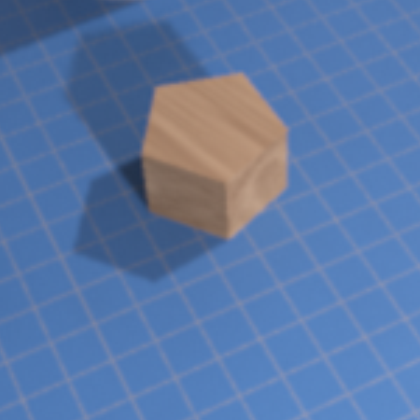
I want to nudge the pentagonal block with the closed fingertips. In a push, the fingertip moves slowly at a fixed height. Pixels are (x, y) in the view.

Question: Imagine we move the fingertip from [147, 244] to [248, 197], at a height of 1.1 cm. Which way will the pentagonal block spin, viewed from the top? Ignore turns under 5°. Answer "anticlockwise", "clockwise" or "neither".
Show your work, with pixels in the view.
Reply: In the view, it goes mostly right.
The center of mass is at [212, 154]. Projected to the push's height, it's at [213, 164].
The push's line passes below the center of mass.
Pushing right, below the center of mass, turns it counterclockwise.
Answer: anticlockwise
